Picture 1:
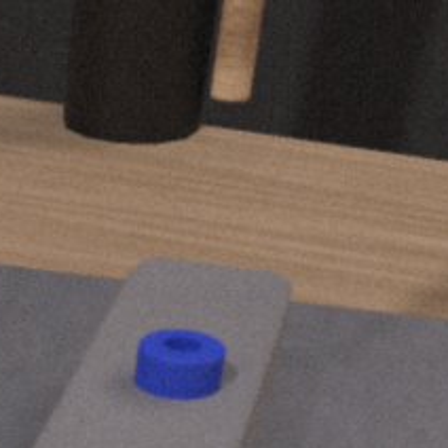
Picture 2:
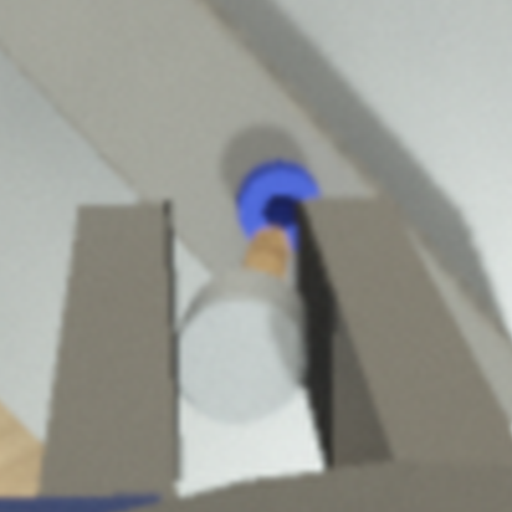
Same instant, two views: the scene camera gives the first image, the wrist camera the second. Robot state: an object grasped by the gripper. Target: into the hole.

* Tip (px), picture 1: (229, 99)
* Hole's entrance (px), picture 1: (182, 344)
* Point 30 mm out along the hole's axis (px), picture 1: (214, 131)
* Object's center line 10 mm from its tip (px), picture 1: (241, 18)
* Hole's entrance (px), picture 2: (281, 211)
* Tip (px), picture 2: (270, 246)
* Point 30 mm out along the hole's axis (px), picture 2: (294, 276)
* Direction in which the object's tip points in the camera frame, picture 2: [0.13, -0.18, 0.97]
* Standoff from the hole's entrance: 33 mm
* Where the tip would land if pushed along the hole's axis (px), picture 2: (258, 179)
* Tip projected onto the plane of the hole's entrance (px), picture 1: (194, 330)
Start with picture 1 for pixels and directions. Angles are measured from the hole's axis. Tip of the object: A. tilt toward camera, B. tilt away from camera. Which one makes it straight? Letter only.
B
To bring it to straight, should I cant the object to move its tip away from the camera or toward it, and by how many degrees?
Tip away from the camera, 8°
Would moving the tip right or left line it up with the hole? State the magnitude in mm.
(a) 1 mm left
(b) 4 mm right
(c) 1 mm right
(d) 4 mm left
a
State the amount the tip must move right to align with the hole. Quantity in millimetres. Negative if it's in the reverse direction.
-1
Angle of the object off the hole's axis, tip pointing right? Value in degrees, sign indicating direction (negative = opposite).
0
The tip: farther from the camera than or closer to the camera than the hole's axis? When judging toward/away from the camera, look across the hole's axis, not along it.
Farther
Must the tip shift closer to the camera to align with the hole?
Yes
